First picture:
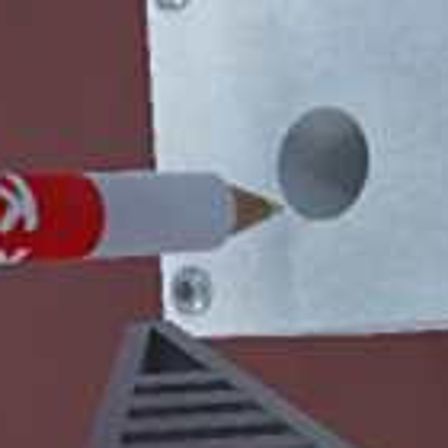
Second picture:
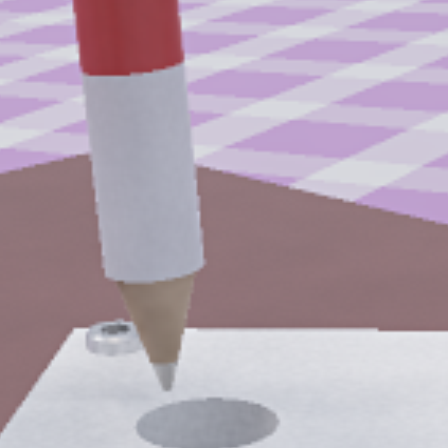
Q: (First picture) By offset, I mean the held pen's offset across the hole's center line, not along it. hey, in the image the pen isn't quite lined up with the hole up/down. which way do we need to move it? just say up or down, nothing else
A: up

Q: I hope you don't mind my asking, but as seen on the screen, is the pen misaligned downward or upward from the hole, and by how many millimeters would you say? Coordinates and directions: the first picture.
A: Downward, 5 mm

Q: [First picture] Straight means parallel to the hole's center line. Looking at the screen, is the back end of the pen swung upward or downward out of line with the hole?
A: downward

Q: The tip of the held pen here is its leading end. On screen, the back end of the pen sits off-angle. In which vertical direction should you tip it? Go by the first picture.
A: Up

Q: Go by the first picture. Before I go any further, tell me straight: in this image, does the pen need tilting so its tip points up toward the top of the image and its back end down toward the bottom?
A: No

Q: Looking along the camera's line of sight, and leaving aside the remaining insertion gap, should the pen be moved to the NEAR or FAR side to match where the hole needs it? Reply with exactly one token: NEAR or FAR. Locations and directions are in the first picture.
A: NEAR

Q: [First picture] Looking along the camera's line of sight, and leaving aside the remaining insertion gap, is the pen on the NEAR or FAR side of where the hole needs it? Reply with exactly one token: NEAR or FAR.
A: FAR
